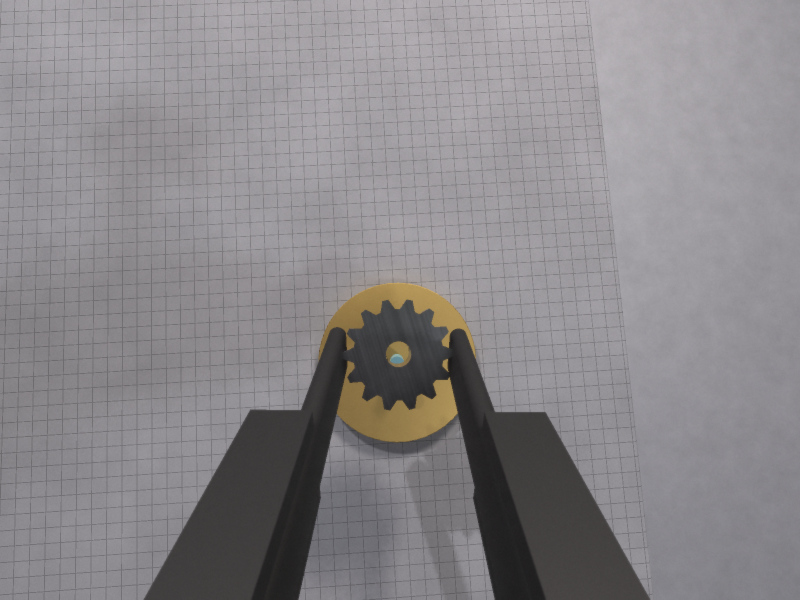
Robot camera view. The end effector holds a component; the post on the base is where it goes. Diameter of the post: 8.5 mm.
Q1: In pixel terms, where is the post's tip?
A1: x=397, y=364

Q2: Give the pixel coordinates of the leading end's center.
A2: x=397, y=351

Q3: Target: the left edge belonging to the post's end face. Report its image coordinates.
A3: x=389, y=364

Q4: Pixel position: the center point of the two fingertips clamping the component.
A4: x=397, y=350

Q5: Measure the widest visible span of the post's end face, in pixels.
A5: 15

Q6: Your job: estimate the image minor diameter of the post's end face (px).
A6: 15

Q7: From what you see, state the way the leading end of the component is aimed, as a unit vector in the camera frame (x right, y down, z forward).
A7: [-0.05, 0.07, 1.00]

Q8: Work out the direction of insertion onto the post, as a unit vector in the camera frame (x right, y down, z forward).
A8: [-0.02, 0.08, 1.00]

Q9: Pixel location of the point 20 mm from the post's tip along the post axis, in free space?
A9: x=397, y=367

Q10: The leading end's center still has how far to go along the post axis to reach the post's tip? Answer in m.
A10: Unclear from nearly end-on: probably 0.026 to 0.047 m. A side view would settle it.

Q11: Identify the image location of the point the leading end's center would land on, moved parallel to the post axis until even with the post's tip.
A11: x=396, y=348

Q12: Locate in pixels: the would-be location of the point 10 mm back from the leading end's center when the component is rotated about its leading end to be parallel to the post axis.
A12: x=397, y=353

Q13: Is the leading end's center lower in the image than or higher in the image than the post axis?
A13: Higher

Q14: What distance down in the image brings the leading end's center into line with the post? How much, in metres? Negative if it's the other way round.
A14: 0.009

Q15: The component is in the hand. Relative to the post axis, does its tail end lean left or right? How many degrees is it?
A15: 2° right

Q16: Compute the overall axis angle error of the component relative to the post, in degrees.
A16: 2
